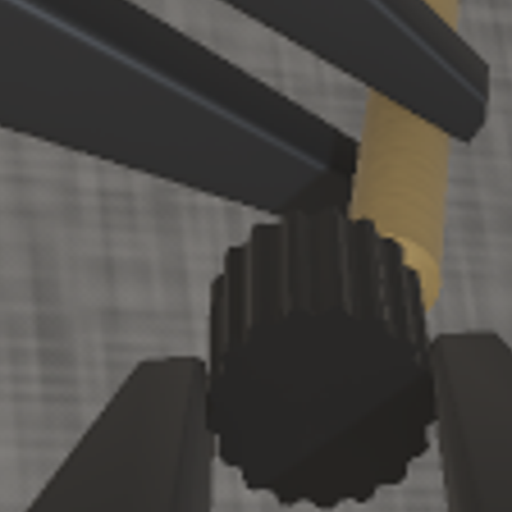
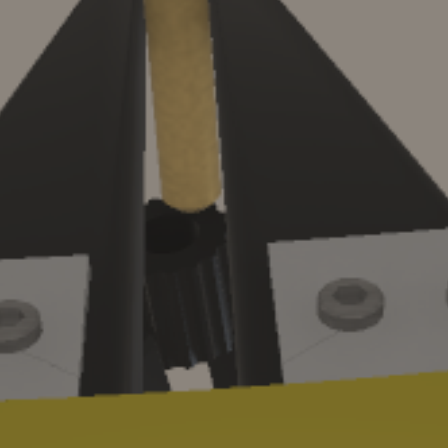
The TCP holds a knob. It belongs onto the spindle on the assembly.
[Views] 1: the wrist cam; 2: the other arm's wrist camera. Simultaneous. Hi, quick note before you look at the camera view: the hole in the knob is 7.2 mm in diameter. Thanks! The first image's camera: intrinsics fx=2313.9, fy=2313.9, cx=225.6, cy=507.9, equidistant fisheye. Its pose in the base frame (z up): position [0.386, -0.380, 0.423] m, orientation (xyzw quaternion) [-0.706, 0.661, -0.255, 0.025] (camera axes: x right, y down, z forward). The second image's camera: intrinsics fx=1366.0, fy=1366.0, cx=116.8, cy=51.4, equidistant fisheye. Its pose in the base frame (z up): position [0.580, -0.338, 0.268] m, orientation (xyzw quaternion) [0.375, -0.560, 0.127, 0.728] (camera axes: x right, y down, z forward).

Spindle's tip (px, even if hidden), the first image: (388, 291)
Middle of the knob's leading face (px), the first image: (316, 305)
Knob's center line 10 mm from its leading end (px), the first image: (319, 375)
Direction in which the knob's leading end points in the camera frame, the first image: [0.01, -0.52, 0.85]
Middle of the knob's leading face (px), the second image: (167, 233)
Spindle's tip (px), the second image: (192, 203)
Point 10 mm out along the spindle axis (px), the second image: (197, 273)
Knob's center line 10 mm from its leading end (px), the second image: (179, 299)
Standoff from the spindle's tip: 1.4 mm
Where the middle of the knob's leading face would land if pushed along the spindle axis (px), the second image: (166, 223)
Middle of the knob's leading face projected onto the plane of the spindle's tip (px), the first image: (317, 295)

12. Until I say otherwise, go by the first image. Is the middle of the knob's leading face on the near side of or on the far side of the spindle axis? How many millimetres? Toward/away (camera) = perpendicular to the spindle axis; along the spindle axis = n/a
Far side, 1.1 mm

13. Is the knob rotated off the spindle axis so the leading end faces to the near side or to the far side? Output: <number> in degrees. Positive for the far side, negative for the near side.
2

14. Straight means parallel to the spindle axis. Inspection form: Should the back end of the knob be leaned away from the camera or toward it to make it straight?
The back end should be leaned 2° away from the camera.

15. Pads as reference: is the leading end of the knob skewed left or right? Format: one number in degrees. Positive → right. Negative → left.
0

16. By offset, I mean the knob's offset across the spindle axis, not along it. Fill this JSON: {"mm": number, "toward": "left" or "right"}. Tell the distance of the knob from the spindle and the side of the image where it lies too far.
{"mm": 4.7, "toward": "left"}

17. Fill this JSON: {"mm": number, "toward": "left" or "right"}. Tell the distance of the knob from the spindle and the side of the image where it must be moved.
{"mm": 4.7, "toward": "right"}

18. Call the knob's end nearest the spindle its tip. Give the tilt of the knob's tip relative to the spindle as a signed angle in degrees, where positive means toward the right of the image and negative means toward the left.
-6°

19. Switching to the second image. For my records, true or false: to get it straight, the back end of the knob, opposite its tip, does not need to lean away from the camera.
True

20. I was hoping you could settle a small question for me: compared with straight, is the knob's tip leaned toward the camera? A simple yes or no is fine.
Yes

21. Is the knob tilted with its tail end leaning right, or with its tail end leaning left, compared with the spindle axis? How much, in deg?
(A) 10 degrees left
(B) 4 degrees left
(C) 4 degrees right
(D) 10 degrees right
C
